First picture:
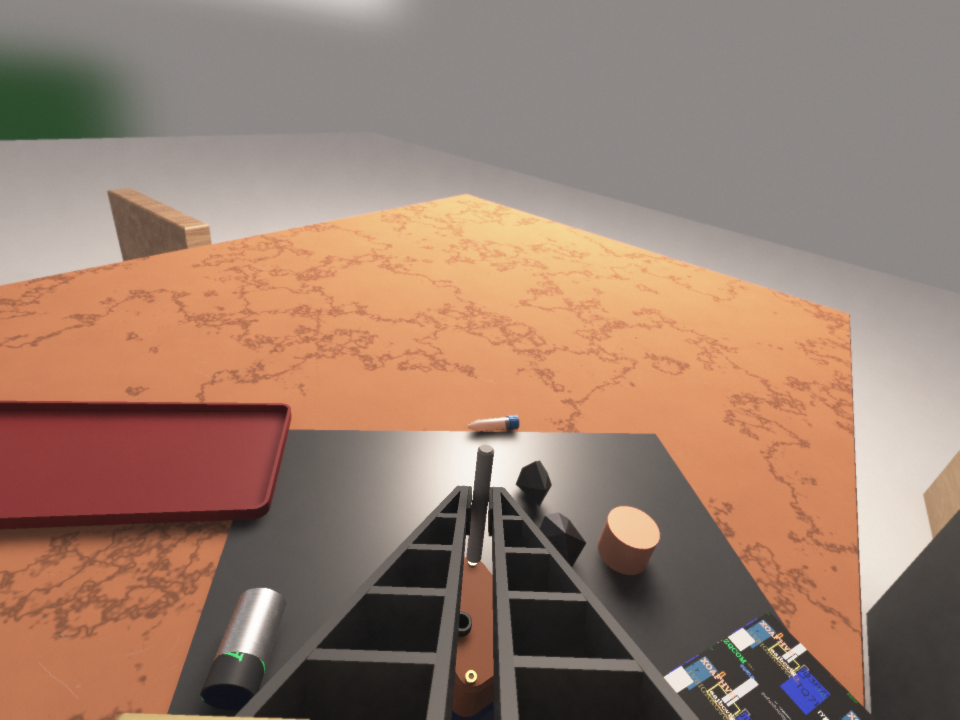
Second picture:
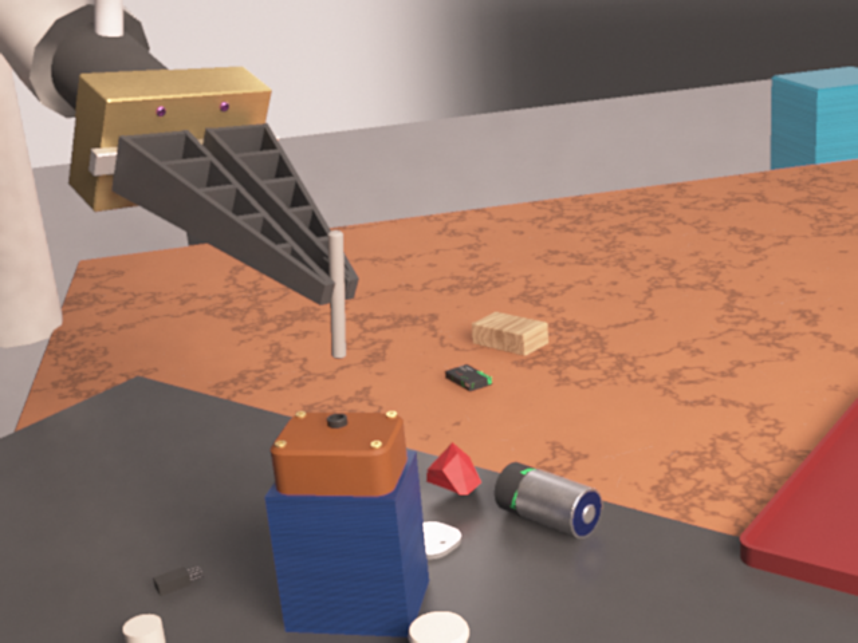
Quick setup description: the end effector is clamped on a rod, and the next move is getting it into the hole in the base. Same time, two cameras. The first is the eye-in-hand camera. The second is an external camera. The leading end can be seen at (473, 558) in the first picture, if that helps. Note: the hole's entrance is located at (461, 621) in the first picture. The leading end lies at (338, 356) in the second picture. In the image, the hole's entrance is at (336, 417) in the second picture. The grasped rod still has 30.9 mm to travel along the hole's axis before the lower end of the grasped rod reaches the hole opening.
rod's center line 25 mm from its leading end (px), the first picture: (478, 512)
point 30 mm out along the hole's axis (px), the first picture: (471, 577)
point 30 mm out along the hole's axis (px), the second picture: (328, 354)
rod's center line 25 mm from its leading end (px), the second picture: (337, 301)
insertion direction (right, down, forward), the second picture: [0.09, 0.93, 0.34]
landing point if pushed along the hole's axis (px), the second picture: (346, 422)
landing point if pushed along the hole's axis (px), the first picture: (464, 603)
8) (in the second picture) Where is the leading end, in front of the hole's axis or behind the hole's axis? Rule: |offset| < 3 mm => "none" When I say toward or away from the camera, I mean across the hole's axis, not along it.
in front
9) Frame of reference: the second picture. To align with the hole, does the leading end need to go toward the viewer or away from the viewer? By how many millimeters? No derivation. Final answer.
away, 6.8 mm
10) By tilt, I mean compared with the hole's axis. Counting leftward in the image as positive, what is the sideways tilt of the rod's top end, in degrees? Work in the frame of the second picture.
-5.1°
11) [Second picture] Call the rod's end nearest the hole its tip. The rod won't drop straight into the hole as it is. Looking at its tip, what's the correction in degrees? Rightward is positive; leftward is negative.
+5.1°
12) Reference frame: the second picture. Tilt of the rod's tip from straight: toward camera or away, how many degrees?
Away, 1.6°
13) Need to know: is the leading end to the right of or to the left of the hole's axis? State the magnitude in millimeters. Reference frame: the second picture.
right, 4.0 mm
